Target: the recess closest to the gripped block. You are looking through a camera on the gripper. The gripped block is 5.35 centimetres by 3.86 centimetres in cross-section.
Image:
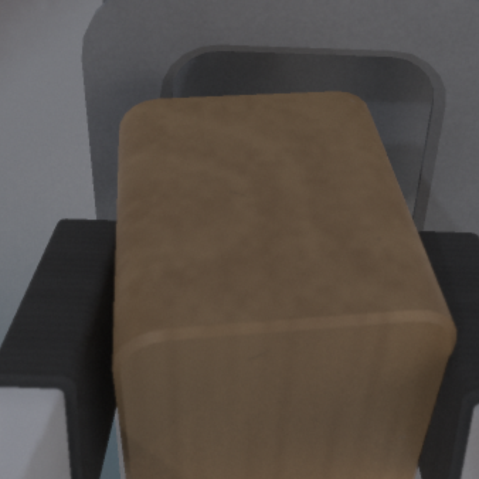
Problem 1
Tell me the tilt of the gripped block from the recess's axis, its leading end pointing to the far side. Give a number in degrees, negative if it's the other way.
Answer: -6

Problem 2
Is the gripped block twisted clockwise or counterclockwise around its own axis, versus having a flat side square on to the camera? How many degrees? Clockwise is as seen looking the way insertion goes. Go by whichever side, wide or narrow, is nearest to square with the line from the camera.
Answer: clockwise, 8°

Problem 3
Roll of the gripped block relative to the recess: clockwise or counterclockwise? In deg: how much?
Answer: 0°

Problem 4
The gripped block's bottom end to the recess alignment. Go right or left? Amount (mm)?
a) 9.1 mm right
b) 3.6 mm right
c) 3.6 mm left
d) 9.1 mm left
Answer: a

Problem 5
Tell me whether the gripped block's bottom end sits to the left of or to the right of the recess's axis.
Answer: left

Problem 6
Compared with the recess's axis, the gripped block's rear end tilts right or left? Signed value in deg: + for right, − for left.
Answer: 8

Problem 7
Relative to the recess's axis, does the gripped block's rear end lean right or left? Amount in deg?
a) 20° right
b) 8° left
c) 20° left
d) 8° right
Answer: d
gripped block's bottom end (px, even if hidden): x=242, y=220
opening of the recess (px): x=295, y=203
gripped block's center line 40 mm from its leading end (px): x=276, y=441
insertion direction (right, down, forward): [0.02, -0.51, 0.86]
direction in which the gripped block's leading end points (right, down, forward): [-0.12, -0.59, 0.80]
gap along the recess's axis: 4.9 mm
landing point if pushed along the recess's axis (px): x=243, y=202
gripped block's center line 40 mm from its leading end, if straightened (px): x=233, y=424
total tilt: 10°
